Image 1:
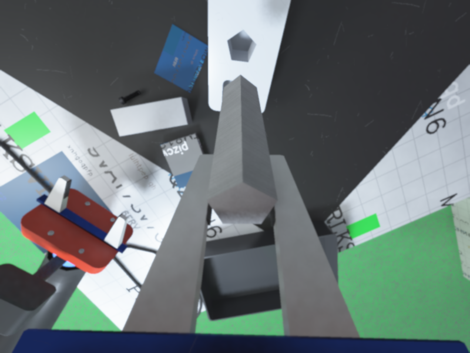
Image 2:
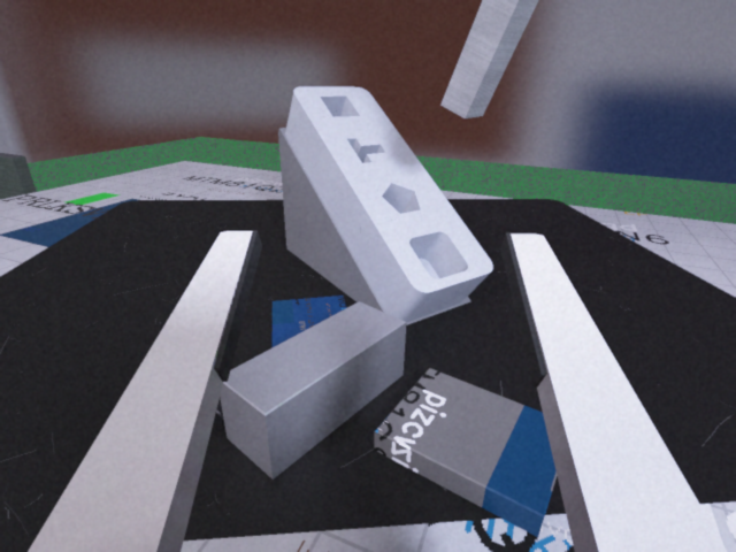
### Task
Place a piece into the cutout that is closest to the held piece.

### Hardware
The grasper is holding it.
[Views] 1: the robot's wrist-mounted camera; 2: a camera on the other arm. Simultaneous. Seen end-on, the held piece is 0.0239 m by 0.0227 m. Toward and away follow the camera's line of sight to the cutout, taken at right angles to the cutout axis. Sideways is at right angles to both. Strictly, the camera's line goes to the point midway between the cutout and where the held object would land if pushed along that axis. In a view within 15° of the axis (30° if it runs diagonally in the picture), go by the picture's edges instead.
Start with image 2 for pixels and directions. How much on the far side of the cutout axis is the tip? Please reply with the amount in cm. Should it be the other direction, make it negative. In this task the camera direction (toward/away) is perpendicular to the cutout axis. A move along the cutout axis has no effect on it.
-0.3
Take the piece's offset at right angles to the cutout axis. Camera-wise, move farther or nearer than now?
Farther
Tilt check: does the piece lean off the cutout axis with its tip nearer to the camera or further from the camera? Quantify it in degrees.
nearer, 5 deg
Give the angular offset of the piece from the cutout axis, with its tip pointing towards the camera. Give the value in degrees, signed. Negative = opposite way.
5
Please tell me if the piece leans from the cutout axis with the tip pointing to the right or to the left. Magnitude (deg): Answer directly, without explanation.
right, 6 deg
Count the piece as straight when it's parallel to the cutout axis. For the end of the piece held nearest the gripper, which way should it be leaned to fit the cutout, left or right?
right
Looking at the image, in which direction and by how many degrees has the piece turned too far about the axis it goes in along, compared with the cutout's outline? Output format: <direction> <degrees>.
counterclockwise 7
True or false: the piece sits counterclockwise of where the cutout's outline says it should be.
True.
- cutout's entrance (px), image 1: (241, 47)
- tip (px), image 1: (240, 92)
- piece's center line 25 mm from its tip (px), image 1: (240, 107)
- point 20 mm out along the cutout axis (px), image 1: (241, 56)
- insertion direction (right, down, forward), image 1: [0.02, -0.78, 0.63]
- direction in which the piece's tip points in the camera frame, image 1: [0.00, -0.69, 0.73]
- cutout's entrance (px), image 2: (401, 198)
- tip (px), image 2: (460, 107)
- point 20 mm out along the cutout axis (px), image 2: (413, 176)
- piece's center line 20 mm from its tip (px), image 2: (477, 68)
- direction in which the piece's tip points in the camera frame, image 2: [-0.26, 0.65, 0.71]
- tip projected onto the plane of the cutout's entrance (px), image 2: (406, 203)
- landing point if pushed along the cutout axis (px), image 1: (241, 53)
